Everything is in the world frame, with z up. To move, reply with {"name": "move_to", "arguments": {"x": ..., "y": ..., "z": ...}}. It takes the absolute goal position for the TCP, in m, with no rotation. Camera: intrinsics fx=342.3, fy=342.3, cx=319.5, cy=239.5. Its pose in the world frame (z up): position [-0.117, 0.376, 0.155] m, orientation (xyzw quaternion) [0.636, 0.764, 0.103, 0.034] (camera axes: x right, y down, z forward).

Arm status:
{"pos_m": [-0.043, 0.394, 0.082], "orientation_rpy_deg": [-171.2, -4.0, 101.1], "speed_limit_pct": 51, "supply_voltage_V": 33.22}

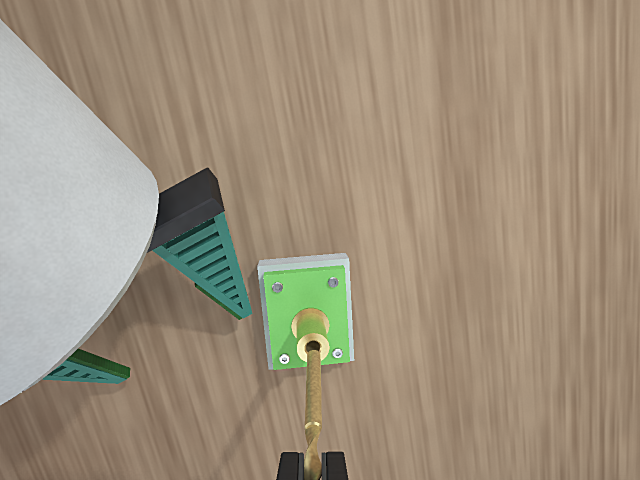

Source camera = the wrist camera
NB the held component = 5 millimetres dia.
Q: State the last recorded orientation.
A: [-171.2, -4.0, 101.1]
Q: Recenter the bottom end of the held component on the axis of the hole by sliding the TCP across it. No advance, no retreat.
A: {"name": "move_to", "arguments": {"x": -0.044, "y": 0.394, "z": 0.082}}
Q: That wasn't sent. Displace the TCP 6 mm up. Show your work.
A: Now at [-0.043, 0.394, 0.082]
Move by [0.000, 0.000, 0.006]
x: -0.043 + 0.000 = -0.043
y: 0.394 + 0.000 = 0.394
z: 0.082 + 0.006 = 0.088
=> {"name": "move_to", "arguments": {"x": -0.043, "y": 0.394, "z": 0.088}}
